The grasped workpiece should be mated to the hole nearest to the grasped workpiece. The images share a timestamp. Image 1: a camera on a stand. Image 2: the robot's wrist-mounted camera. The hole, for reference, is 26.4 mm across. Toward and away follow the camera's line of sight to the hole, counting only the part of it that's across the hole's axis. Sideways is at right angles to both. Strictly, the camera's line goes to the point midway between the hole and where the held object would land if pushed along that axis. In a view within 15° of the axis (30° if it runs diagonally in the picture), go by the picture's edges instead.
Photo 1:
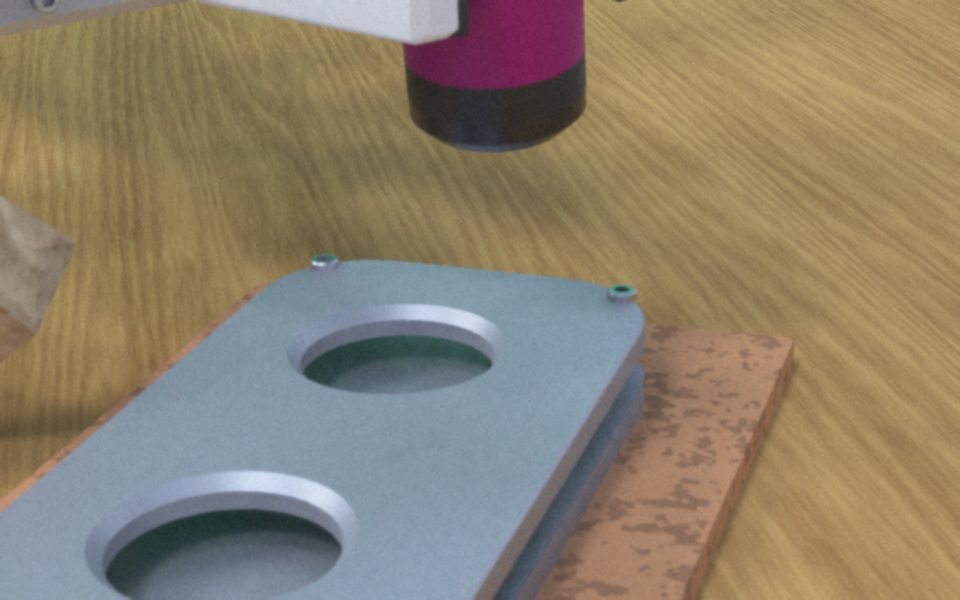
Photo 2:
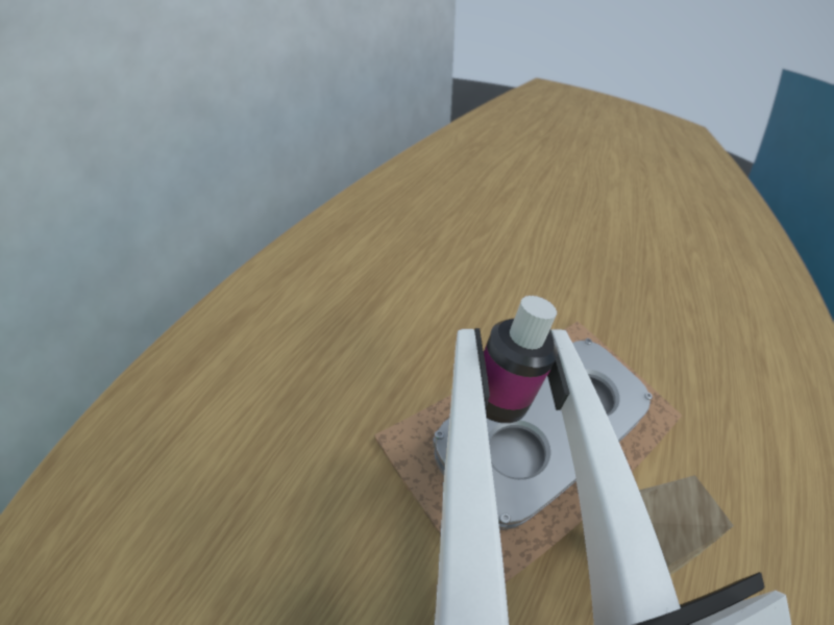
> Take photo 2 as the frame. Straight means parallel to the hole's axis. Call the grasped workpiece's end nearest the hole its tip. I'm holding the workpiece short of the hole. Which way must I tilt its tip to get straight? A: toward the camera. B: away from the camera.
B
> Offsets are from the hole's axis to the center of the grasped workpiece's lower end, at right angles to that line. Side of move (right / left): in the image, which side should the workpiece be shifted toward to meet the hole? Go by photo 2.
Right
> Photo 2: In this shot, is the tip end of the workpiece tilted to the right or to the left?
It's tilted to the left.
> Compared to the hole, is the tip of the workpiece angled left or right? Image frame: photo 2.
Left.
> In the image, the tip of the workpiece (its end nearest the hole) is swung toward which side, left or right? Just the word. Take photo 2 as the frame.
left
